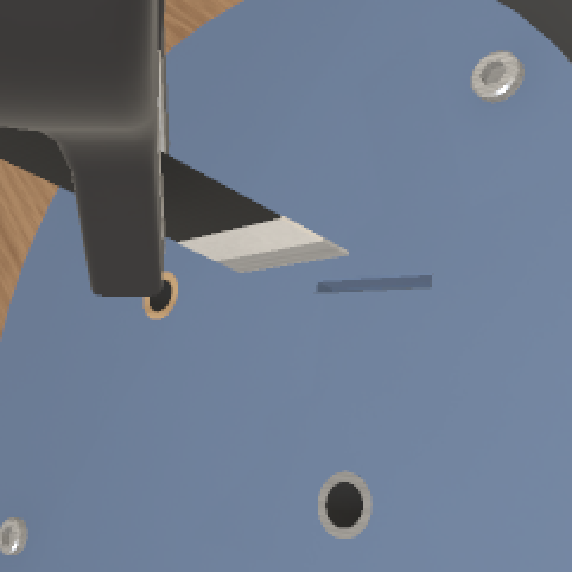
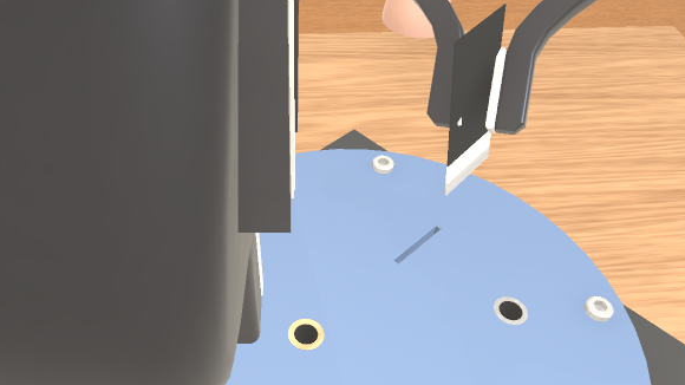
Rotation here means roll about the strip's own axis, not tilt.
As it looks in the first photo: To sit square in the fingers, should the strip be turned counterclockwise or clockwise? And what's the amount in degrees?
Counterclockwise, 24°
